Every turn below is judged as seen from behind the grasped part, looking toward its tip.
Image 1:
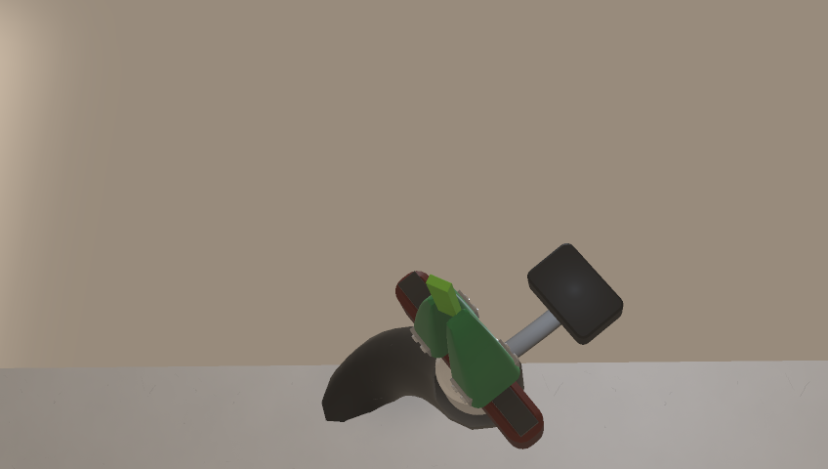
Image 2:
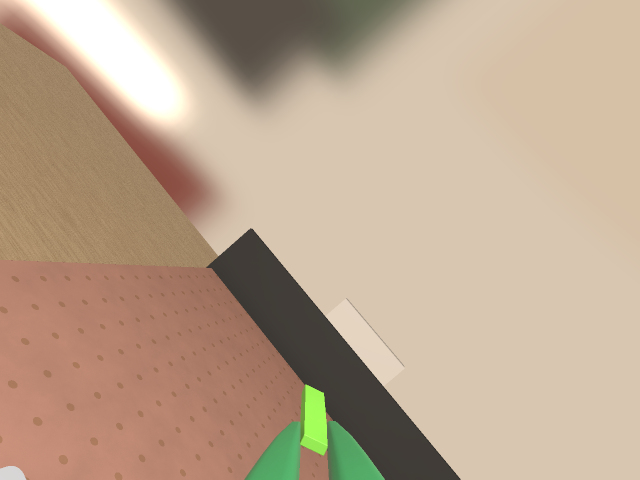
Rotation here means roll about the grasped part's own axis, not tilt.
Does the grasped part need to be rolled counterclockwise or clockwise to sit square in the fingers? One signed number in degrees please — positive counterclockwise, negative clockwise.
+27
